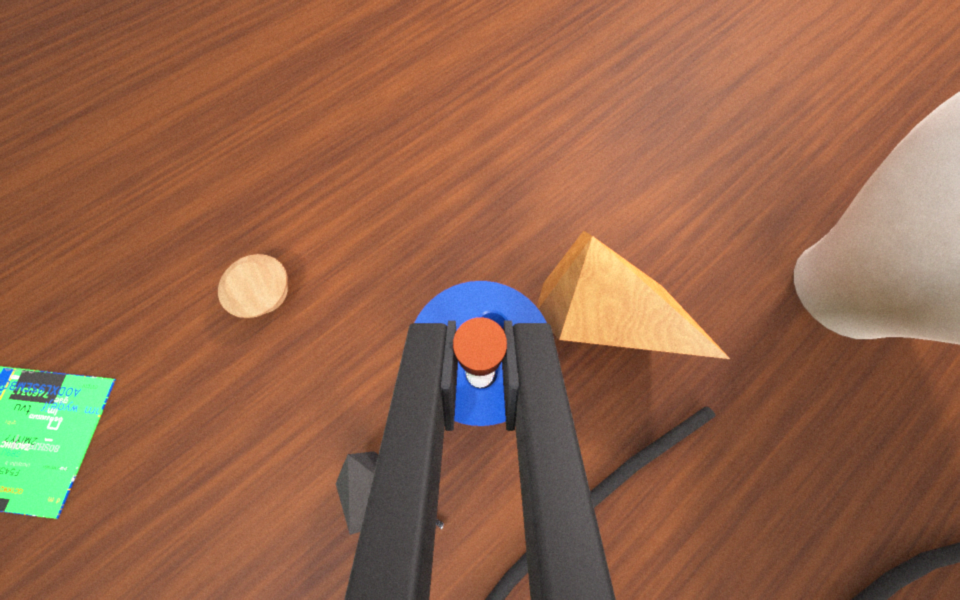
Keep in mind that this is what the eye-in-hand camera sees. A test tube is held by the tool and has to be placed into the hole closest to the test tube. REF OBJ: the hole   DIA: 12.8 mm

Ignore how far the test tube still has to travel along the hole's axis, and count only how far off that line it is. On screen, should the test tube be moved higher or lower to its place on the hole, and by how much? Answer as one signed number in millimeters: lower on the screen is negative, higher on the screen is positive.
+2 mm
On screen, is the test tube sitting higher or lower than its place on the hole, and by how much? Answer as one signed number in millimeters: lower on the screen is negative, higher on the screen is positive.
-2 mm
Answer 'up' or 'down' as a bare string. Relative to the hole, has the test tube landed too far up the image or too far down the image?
down
